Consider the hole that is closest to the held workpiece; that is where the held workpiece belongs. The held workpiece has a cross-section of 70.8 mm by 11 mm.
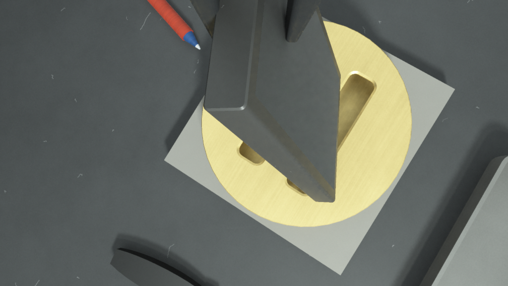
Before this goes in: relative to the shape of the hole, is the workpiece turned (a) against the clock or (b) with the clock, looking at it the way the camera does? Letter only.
a

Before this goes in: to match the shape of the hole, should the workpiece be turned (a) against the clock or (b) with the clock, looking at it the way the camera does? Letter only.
b

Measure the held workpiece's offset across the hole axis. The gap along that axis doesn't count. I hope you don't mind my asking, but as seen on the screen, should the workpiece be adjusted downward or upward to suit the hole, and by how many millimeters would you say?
Upward, 3.6 mm

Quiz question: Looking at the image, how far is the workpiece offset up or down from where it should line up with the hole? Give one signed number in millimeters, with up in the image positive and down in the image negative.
-3.6 mm

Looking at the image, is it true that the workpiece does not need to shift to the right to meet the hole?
No

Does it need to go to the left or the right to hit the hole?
right

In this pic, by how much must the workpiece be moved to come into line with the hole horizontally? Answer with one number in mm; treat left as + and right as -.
-2.2 mm

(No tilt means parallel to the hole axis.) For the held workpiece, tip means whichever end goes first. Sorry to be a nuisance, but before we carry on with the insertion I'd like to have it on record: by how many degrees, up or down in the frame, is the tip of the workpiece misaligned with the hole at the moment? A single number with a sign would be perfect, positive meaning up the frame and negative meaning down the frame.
-11°

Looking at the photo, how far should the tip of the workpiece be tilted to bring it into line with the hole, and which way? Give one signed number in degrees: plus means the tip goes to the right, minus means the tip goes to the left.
-11°

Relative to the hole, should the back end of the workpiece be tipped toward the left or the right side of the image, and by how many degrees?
Toward the right side, 11 degrees

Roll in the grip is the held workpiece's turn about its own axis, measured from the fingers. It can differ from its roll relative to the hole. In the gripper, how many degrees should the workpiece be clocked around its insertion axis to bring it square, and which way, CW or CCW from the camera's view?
6° CCW
